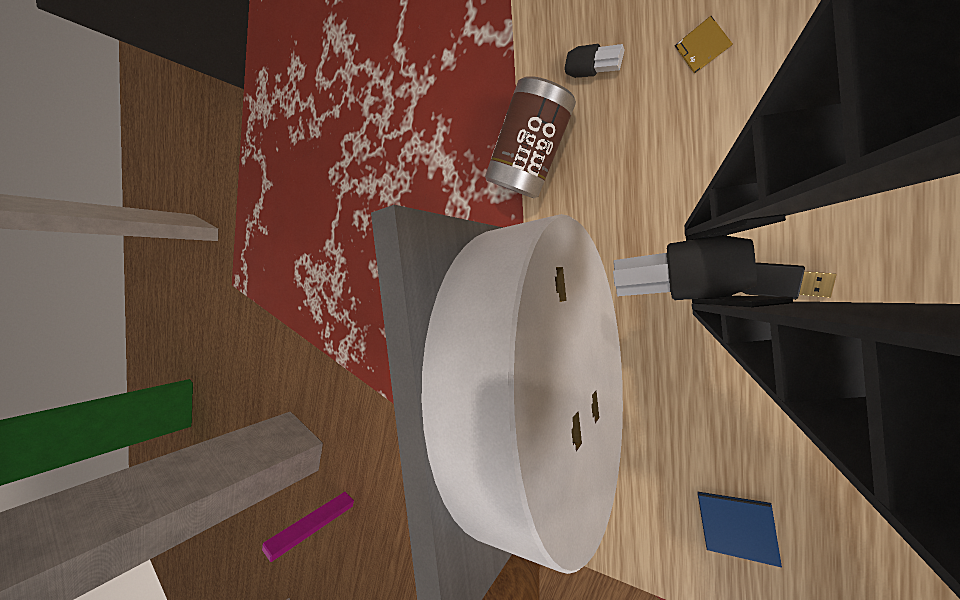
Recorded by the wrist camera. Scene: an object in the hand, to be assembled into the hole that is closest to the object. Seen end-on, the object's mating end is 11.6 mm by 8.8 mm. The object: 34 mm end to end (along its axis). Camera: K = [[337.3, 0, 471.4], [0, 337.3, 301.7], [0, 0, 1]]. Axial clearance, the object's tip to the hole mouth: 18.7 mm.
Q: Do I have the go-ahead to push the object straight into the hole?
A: Yes. It's lined up and straight, so slide it straight in.
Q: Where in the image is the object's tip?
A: [617, 278]
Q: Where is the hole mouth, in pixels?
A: [561, 284]
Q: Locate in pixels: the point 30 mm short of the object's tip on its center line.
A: [732, 265]
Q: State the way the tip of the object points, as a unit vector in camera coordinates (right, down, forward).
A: [-0.82, 0.08, 0.56]
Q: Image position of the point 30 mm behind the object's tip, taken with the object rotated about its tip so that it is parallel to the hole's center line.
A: [732, 264]
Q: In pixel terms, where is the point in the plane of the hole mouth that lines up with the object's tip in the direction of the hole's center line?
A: [561, 284]
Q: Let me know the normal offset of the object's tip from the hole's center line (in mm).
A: 0.1 mm
